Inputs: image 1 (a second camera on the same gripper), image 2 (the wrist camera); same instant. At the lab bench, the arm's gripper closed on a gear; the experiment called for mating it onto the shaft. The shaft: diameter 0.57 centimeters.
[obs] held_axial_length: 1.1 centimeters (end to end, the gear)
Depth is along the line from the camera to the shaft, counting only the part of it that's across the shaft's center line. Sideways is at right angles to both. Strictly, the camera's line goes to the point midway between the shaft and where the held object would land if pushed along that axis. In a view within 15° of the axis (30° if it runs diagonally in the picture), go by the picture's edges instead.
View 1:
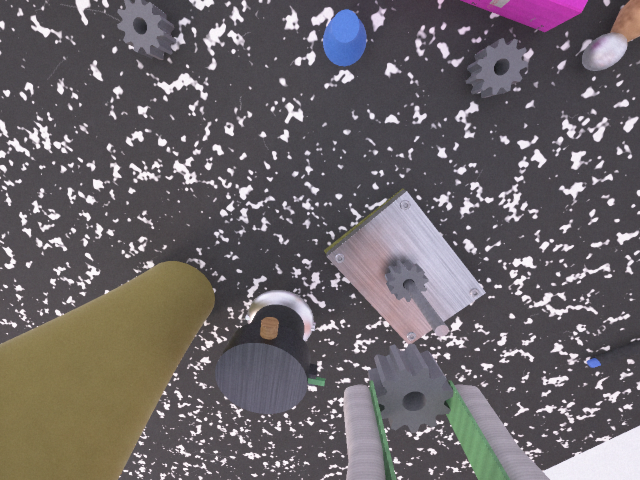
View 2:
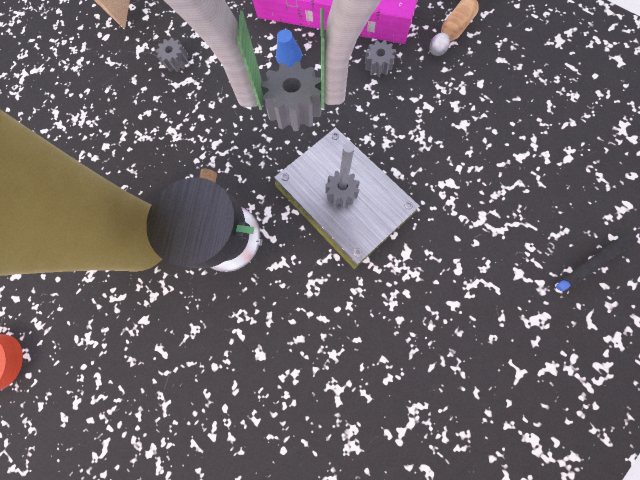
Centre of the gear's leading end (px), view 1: (402, 373)
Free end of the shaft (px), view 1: (441, 330)
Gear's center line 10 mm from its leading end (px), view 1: (413, 398)
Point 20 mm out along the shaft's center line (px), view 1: (467, 366)
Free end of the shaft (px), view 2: (348, 147)
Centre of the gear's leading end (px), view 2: (294, 107)
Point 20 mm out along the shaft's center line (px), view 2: (353, 119)
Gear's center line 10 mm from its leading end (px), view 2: (291, 87)
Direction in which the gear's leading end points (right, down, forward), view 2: [0.00, 0.29, 0.96]
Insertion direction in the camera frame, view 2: [0.01, 0.24, 0.97]
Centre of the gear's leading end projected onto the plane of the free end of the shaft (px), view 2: (299, 144)
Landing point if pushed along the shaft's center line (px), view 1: (384, 326)
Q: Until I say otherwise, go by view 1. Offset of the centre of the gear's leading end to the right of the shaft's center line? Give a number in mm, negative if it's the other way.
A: -20.0
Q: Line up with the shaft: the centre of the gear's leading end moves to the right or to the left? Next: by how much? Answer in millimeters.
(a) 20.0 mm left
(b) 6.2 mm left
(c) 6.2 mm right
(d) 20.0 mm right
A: d
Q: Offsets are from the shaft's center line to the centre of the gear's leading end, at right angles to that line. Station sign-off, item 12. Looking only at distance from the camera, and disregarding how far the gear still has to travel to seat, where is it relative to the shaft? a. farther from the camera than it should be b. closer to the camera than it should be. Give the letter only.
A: b
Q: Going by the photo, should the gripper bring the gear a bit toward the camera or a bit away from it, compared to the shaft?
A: A bit away from the camera, 13.9 mm.
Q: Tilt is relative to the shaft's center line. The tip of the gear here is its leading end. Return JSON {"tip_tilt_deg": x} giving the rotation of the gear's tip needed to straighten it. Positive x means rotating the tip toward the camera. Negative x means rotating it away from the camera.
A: {"tip_tilt_deg": 2}
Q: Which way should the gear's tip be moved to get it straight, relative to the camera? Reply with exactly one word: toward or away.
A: toward
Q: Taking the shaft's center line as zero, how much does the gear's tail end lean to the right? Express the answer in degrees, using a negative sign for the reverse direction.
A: 2
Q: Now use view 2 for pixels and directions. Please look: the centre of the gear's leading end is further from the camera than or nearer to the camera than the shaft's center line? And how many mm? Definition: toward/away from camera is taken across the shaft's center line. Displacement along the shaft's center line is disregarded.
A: Further, 1.5 mm
